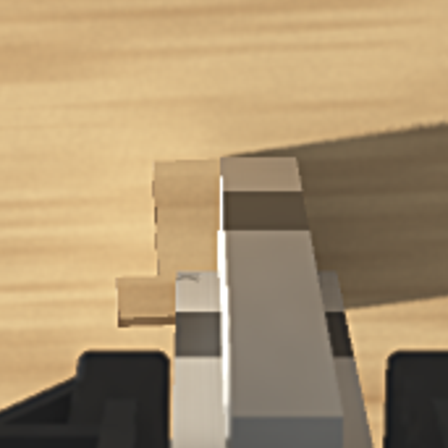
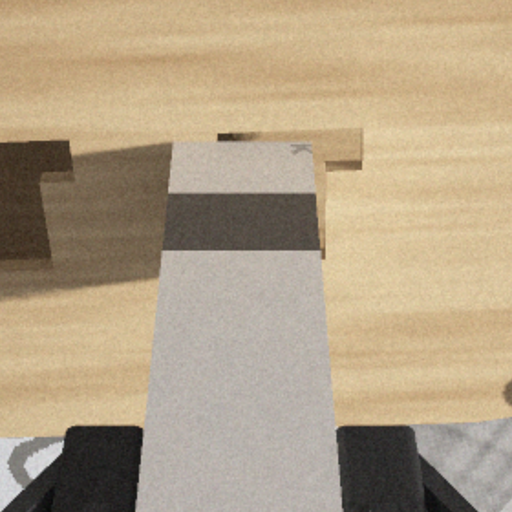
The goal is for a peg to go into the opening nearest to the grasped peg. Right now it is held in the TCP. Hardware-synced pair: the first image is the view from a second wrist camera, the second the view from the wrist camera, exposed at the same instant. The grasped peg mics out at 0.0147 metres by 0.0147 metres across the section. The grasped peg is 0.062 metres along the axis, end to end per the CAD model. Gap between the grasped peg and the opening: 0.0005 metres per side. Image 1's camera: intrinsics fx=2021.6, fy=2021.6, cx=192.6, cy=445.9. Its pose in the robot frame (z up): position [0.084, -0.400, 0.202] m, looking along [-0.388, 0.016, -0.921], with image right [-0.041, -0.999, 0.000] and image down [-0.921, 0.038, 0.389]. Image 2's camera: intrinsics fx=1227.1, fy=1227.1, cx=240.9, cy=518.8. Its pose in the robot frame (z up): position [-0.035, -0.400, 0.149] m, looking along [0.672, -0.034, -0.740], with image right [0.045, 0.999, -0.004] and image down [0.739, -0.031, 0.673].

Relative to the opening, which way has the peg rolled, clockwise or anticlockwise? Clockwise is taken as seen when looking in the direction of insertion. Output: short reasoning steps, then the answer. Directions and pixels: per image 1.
Across its leading end, its midline runs from [176, 235] to [337, 235]
Matched to the opening, that would run from [176, 239] to [337, 232]
So it's rolled about 2° clockwise
=> Clockwise
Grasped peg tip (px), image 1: [256, 235]
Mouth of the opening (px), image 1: [198, 243]
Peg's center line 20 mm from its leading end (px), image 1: [264, 307]
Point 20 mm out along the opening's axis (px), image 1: [199, 315]
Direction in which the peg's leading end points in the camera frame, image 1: [0.00, -0.39, 0.92]
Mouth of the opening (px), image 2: [290, 198]
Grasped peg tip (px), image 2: [242, 204]
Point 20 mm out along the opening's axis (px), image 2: [295, 296]
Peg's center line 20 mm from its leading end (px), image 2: [241, 303]
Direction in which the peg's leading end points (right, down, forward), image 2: [0.00, -0.67, 0.74]
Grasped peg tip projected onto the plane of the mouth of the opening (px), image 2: [242, 204]
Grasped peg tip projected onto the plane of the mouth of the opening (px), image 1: [256, 235]
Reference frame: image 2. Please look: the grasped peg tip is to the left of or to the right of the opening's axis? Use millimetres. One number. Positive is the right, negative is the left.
-5.3
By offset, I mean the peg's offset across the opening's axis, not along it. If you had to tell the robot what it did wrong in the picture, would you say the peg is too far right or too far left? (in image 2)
I'd say it's too far left.
